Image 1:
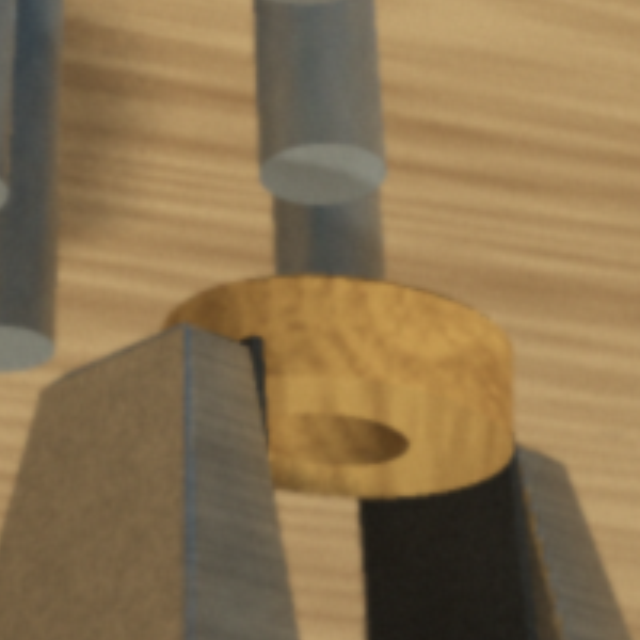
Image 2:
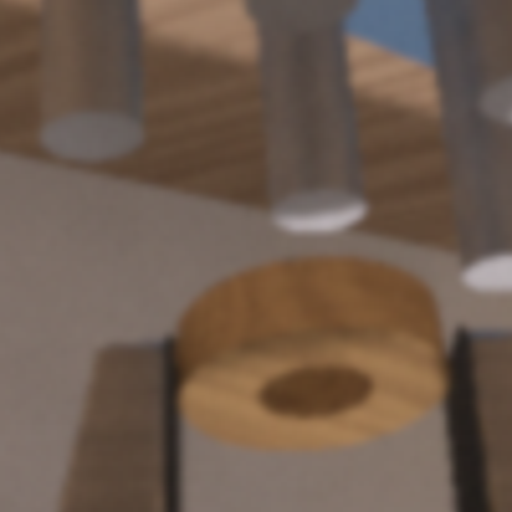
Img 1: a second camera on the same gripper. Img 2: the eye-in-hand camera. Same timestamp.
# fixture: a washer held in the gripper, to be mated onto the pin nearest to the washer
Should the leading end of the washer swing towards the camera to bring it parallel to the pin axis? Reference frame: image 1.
No

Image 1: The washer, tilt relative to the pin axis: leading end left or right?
Right

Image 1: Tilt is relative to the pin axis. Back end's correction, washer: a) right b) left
a

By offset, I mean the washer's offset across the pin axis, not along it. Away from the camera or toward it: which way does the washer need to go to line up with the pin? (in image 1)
toward

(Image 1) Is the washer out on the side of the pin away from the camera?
Yes
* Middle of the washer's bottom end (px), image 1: (337, 341)
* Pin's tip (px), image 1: (322, 174)
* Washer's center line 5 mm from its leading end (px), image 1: (331, 439)
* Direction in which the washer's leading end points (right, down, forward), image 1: [0.09, -0.83, 0.54]
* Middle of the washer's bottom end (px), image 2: (306, 321)
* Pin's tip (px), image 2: (318, 211)
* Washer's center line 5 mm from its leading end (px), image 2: (315, 392)
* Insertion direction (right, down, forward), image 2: [-0.06, -0.82, 0.57]
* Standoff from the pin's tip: 8 mm
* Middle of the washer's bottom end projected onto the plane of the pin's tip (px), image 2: (296, 206)
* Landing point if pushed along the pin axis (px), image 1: (329, 191)

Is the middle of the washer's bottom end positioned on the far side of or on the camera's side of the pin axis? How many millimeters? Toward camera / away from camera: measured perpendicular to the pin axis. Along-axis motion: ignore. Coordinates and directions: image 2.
Camera's side, 1 mm

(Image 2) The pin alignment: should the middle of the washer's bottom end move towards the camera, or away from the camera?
Away

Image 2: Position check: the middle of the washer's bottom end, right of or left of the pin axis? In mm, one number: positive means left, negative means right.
1

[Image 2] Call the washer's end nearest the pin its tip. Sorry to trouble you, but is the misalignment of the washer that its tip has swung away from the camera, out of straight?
Yes

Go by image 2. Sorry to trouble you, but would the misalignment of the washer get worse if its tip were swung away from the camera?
Yes

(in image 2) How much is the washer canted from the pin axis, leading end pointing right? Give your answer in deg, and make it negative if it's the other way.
-2.0

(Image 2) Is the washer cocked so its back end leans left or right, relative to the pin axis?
Right
